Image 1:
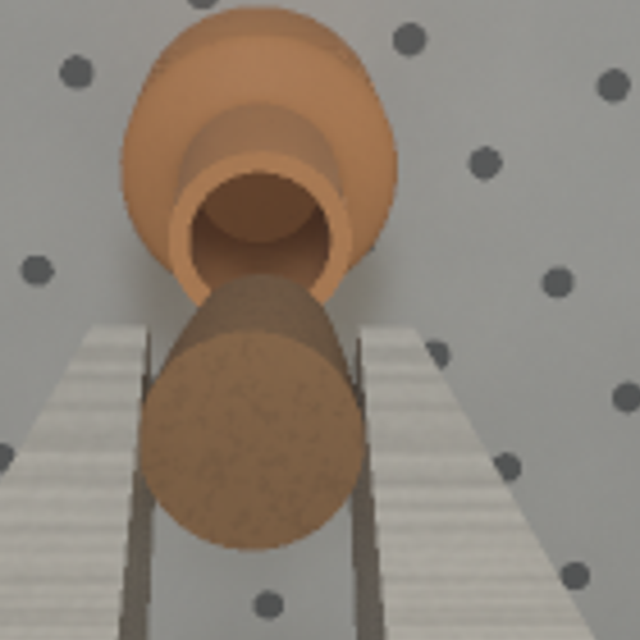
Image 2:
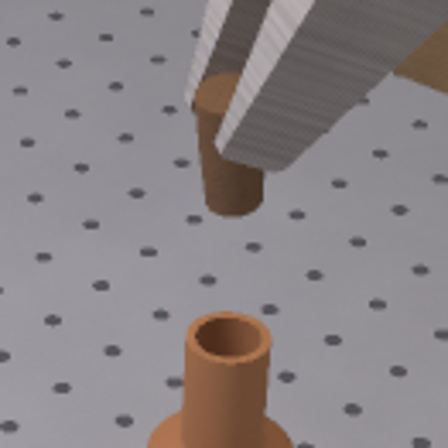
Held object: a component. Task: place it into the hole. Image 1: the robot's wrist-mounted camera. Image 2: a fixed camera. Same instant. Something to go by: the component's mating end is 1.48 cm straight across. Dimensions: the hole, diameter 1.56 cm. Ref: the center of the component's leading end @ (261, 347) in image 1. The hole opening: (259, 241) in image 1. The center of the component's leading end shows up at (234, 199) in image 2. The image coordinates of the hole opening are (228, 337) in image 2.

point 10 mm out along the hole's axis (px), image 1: (260, 266)
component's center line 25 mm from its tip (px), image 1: (252, 427)
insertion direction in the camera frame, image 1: [-0.01, -0.24, 0.97]
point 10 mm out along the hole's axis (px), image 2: (230, 302)
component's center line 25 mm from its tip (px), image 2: (231, 107)
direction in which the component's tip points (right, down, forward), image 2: [0.10, 0.71, 0.70]
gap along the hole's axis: 38.9 mm
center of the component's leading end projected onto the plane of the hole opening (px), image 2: (224, 338)
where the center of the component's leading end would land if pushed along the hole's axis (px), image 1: (259, 233)
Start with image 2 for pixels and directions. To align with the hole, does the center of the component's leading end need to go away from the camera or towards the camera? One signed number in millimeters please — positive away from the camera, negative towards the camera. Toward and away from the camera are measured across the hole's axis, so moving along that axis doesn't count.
+0.4
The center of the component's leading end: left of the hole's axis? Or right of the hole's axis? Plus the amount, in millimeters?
left, 0.9 mm
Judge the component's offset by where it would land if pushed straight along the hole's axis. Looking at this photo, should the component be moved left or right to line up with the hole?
It should be moved right.
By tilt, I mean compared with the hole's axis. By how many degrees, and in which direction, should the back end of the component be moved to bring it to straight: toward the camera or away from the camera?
4°, away from the camera
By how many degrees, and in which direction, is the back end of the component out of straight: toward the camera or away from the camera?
4°, toward the camera
